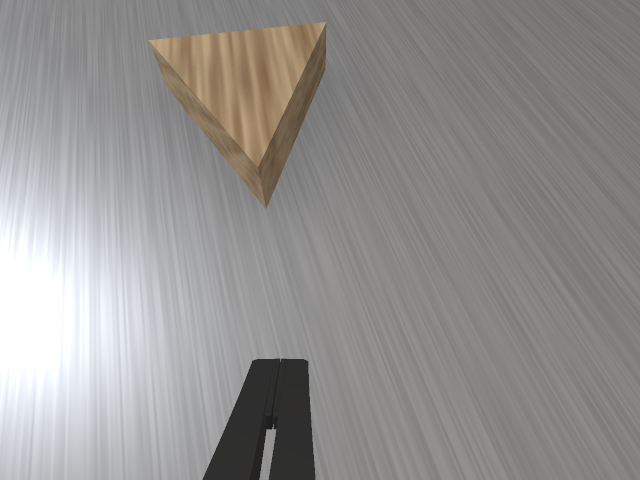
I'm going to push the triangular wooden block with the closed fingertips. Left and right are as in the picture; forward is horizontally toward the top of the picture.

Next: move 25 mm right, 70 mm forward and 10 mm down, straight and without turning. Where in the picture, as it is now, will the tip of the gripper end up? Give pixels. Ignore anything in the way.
(359, 180)

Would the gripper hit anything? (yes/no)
no

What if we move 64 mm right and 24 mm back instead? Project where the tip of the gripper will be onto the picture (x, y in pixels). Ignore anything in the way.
(555, 472)

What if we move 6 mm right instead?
(304, 364)
